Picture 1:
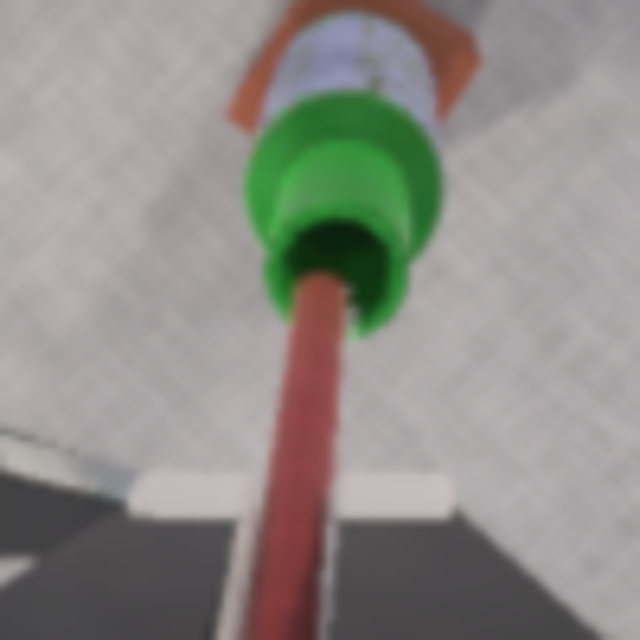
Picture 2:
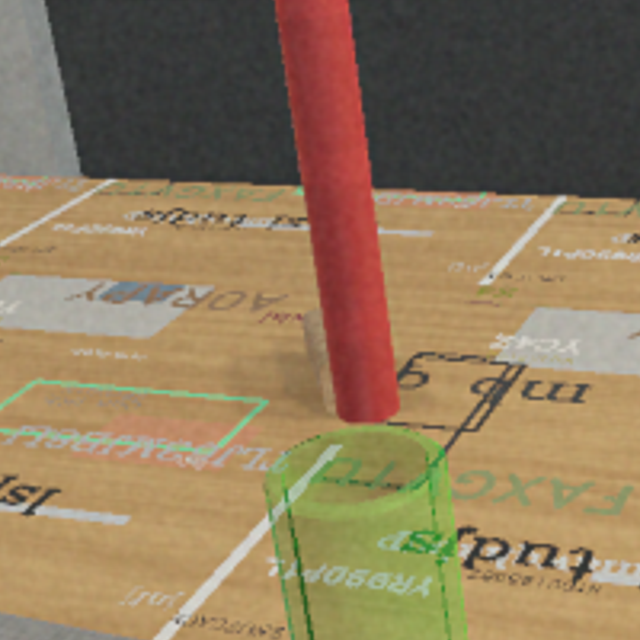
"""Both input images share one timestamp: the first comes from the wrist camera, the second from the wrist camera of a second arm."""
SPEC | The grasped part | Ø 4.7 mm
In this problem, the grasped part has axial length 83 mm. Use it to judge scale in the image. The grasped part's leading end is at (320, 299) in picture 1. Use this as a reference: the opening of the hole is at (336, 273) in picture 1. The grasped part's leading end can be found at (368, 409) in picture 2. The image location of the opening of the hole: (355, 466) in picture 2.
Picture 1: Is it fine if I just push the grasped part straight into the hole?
Yes. It's lined up and straight, so slide it straight in.
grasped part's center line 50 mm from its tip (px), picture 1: (299, 484)
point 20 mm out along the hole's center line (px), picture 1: (331, 330)
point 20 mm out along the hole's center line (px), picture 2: (318, 217)
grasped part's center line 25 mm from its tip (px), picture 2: (322, 77)
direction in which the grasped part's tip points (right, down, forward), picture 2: [0.07, 0.91, 0.41]
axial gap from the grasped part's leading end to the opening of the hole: 5.1 mm
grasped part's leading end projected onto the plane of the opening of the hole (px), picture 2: (377, 469)
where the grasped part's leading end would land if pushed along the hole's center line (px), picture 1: (322, 286)

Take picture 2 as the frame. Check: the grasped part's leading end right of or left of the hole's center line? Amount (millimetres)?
right, 1.6 mm
